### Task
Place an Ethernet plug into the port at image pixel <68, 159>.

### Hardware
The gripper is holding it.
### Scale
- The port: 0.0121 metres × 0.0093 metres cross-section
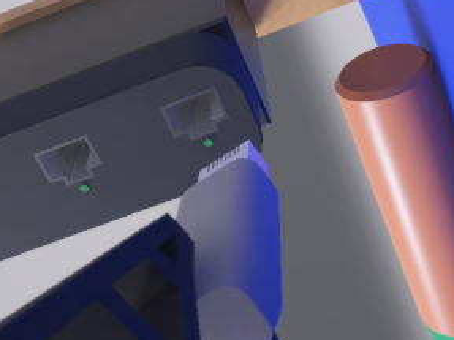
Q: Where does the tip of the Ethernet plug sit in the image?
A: (234, 168)
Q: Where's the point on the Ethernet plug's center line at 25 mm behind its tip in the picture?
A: (226, 225)
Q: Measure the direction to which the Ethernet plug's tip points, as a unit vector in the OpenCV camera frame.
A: [0.03, -0.21, 0.98]
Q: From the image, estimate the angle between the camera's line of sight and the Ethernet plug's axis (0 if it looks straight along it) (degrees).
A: 22°
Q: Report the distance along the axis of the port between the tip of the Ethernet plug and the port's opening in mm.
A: 26.2 mm
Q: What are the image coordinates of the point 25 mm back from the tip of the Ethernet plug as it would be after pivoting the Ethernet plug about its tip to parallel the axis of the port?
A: (239, 251)
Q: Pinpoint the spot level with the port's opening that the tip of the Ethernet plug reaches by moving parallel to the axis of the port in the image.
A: (230, 106)
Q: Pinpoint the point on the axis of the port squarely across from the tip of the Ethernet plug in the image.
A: (44, 229)
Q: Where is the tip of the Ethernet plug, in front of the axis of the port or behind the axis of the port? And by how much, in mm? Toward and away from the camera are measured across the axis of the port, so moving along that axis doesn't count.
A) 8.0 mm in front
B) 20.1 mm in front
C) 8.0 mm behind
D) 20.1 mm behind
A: B
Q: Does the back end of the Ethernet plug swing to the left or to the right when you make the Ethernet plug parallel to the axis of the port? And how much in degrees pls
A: right, 7°
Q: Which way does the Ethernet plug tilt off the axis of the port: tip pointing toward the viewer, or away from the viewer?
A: away
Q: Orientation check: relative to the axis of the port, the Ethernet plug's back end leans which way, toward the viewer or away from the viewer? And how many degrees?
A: toward, 10°
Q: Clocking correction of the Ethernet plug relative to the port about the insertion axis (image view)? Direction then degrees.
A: CW 13 deg
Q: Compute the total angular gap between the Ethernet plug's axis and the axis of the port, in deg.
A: 12°
